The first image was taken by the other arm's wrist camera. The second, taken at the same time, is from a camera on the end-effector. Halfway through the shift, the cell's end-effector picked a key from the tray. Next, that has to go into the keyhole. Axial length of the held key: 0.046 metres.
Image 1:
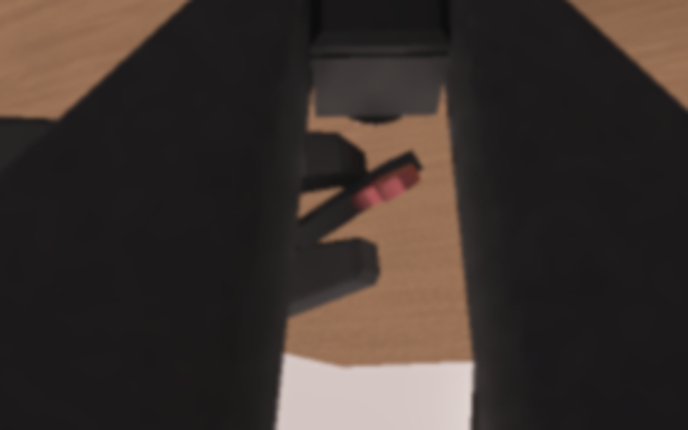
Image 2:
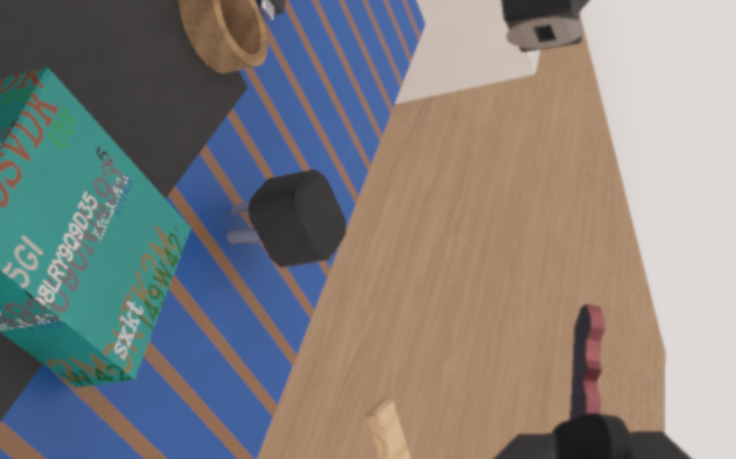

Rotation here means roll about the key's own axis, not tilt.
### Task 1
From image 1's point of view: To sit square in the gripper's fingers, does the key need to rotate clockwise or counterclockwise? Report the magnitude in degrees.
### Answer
27.7 degrees clockwise

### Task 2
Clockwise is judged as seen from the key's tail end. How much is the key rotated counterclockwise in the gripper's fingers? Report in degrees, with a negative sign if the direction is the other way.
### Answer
-27.7

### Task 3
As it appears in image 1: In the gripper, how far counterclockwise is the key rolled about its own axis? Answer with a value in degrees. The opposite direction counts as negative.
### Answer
27.7

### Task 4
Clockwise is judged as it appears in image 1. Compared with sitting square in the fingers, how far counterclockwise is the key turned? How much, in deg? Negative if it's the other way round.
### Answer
27.7
